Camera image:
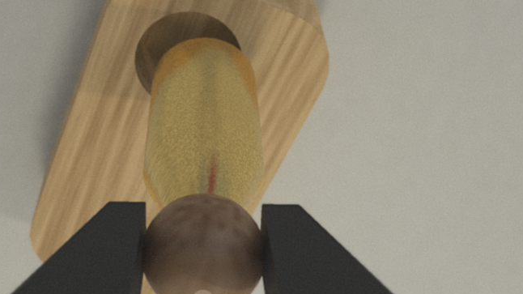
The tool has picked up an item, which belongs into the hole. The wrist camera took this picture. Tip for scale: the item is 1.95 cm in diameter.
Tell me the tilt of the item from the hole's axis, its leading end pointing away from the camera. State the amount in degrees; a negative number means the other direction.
0

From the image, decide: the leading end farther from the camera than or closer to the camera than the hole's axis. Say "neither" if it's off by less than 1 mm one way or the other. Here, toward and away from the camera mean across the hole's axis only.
neither

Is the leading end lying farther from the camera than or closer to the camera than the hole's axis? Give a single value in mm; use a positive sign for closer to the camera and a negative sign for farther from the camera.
-0.6
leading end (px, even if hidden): [203, 84]
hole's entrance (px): [188, 62]
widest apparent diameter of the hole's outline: 108 px
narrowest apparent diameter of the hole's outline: 98 px
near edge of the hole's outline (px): [189, 11]
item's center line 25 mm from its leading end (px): [203, 157]
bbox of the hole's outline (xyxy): [134, 11, 242, 109]
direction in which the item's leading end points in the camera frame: [0.03, -0.62, 0.78]
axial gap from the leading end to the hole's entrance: 7.8 mm
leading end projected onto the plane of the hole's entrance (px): [203, 65]
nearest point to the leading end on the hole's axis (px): [187, 81]
